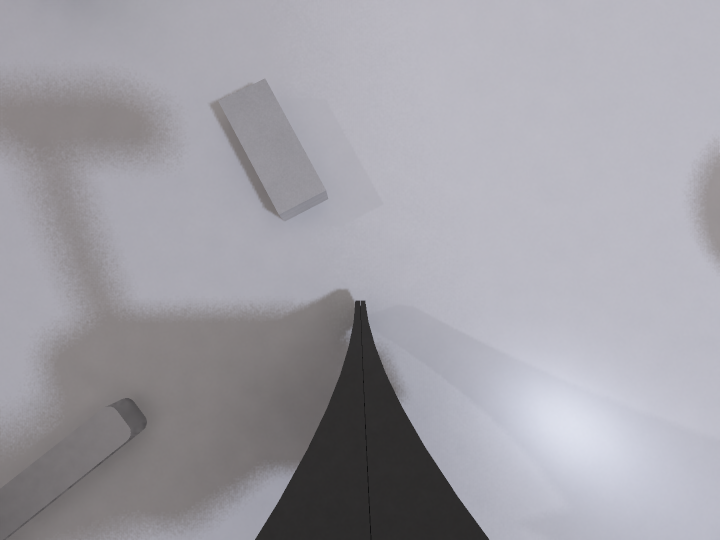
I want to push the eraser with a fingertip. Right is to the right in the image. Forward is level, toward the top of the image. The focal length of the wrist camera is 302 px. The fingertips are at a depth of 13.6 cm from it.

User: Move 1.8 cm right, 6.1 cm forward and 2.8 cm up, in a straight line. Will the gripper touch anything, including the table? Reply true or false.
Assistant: false

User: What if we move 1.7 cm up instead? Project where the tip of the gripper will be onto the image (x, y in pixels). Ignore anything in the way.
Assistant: (361, 311)

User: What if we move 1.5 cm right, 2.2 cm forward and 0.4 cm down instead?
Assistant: (390, 260)
